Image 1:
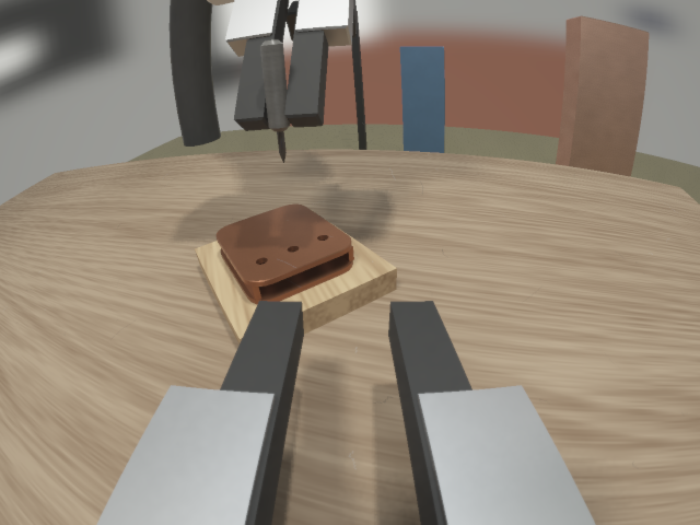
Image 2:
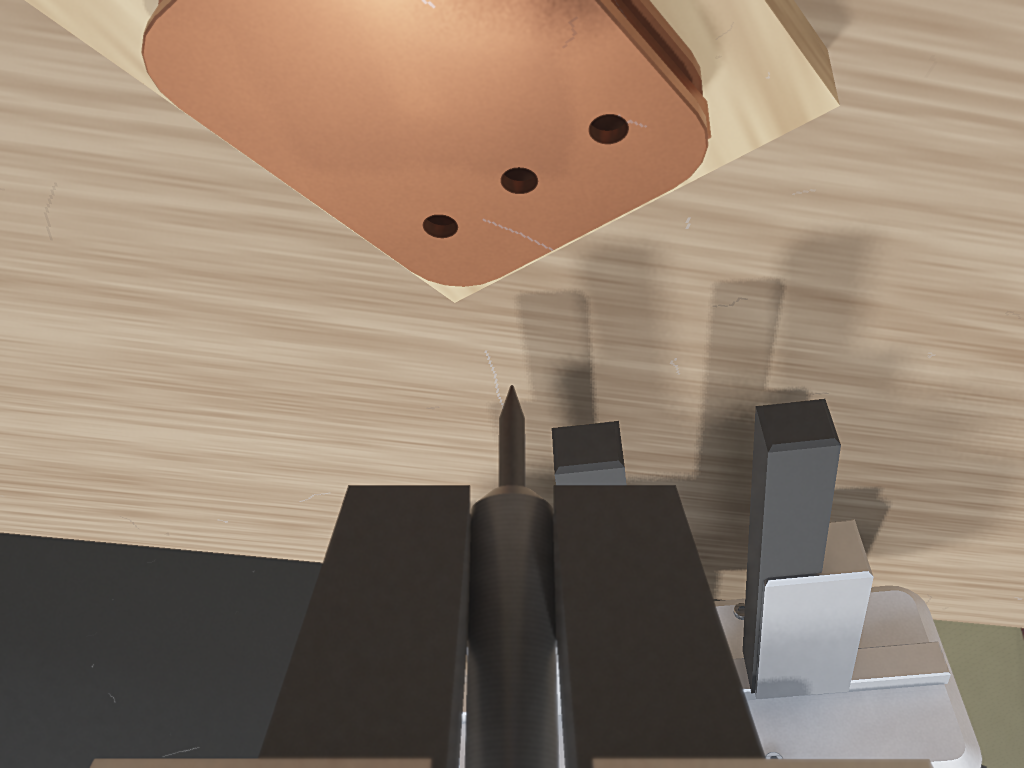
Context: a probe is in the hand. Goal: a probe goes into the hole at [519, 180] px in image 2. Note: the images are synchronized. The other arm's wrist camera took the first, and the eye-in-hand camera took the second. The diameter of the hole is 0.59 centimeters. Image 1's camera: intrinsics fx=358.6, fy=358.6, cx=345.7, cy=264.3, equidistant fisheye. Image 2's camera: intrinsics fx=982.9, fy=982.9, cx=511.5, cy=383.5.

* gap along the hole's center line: 0.0420 m
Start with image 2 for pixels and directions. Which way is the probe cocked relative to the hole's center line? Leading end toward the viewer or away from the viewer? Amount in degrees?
0°
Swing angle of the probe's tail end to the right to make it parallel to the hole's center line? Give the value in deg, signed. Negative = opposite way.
-2
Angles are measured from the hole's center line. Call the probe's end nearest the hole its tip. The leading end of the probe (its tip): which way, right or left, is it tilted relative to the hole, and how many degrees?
Left, 2°
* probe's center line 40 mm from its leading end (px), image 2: (512, 708)
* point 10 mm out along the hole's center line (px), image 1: (290, 231)
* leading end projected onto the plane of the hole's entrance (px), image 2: (520, 149)
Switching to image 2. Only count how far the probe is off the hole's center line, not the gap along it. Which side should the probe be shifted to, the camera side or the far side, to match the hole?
The far side, 6.6 mm.
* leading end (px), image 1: (283, 163)
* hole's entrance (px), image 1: (293, 249)
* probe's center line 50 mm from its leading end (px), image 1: (272, 53)
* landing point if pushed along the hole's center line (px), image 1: (296, 242)
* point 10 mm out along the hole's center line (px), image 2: (517, 229)
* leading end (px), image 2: (512, 386)
